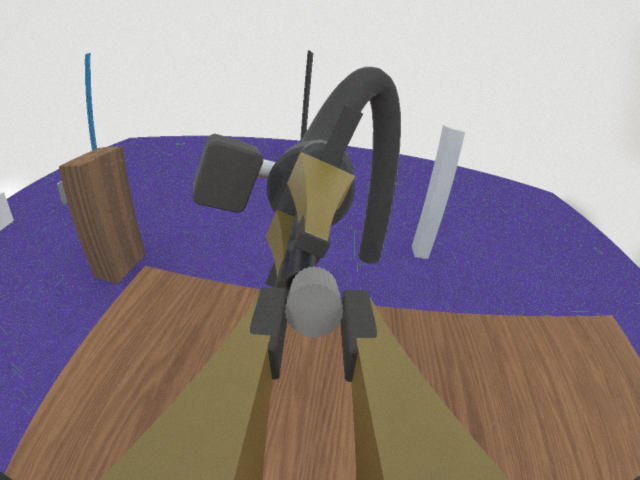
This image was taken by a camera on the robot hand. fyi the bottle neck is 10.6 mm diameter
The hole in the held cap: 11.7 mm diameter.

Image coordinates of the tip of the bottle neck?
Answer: (300, 284)
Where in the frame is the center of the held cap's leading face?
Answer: (314, 288)
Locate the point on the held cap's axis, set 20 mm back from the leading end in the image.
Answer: (314, 310)
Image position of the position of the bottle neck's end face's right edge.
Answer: (315, 285)
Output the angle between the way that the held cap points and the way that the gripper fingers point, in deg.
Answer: 19.0 deg
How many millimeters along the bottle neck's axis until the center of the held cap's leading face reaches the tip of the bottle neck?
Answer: 3 mm
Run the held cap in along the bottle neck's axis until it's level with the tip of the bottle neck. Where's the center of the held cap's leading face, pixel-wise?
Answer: (314, 284)
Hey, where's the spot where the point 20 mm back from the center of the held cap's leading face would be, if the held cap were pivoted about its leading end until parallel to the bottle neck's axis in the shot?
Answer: (312, 330)
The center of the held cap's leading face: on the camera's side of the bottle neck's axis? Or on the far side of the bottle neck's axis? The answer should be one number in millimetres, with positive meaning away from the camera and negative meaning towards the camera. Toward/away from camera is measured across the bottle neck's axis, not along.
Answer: -1
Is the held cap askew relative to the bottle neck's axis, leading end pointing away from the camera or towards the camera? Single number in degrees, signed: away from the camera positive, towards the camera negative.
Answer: 18.6
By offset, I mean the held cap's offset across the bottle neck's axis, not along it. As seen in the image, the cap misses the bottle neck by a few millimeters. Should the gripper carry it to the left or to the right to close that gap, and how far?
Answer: To the left, 5 mm
